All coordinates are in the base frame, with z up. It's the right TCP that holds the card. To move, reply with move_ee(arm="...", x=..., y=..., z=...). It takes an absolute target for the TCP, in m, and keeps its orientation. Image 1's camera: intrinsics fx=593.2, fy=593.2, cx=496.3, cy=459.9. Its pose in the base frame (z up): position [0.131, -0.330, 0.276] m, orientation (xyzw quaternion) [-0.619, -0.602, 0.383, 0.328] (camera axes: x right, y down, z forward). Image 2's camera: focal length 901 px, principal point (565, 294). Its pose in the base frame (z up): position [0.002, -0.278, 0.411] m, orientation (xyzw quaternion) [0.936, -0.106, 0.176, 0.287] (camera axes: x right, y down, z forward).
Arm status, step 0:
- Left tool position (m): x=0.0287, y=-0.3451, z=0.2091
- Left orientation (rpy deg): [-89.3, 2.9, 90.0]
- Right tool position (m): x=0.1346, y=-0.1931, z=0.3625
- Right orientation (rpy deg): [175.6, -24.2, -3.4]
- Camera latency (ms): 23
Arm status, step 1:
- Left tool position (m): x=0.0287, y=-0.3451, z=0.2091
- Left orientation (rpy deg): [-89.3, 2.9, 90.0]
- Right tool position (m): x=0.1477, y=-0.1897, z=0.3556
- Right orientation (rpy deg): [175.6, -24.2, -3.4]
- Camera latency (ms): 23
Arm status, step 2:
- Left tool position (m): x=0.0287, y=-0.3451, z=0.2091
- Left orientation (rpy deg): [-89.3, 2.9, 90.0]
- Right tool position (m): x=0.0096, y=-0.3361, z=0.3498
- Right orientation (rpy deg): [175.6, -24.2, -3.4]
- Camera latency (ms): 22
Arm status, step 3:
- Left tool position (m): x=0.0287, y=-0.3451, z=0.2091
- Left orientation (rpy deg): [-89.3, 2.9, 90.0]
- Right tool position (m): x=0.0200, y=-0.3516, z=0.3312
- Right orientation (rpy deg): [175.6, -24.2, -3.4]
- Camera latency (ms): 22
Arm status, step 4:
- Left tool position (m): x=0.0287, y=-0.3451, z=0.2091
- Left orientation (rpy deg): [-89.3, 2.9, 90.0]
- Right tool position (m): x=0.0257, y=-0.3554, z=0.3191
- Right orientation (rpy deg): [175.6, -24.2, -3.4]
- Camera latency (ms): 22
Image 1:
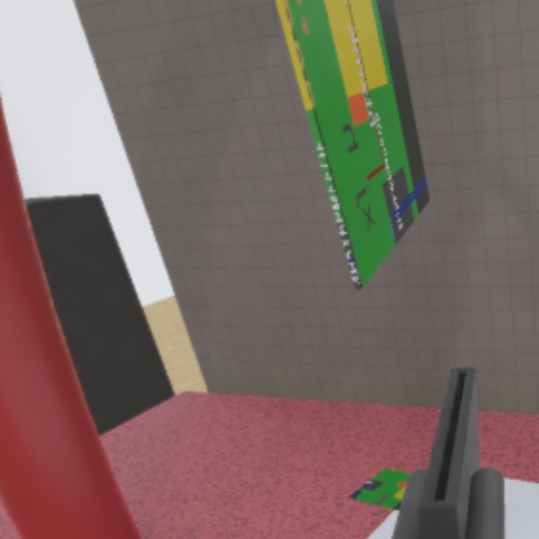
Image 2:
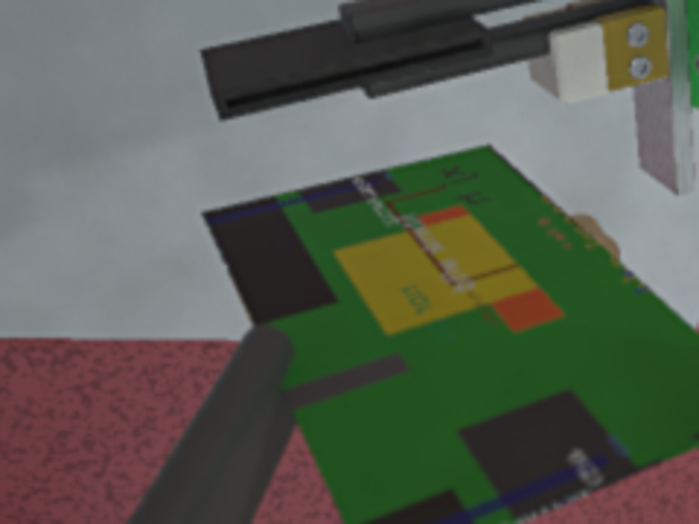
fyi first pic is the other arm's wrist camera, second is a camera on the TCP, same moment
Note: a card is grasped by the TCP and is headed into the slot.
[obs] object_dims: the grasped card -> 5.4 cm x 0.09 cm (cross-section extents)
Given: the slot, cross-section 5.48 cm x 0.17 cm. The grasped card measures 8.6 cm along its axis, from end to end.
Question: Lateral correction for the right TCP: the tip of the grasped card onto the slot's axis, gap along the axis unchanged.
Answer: move_ee(arm="right", x=0.0353, y=-0.3471, z=0.3187)
